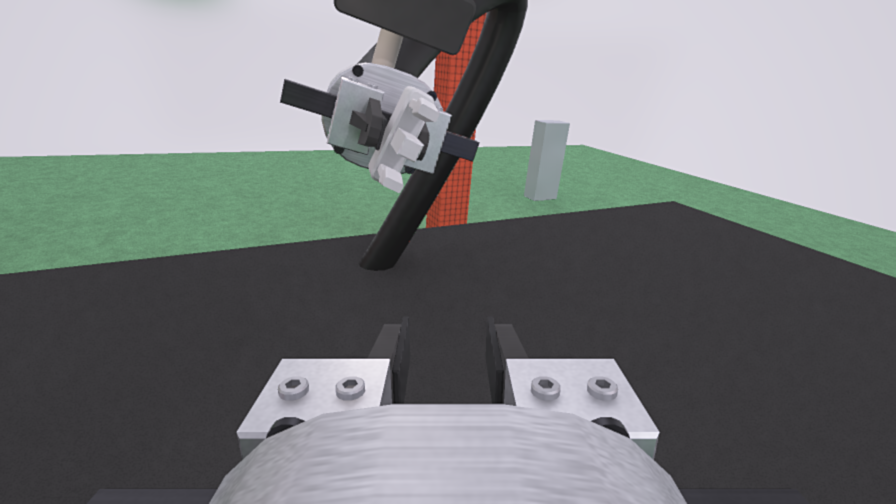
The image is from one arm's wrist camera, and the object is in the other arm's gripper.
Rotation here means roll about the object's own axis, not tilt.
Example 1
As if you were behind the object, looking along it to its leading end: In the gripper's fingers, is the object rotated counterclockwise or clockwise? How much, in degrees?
counterclockwise, 10°

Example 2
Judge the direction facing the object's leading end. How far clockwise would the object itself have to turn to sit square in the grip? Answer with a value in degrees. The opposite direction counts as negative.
-10

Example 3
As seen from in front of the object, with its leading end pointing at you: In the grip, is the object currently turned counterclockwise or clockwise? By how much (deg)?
clockwise, 10°
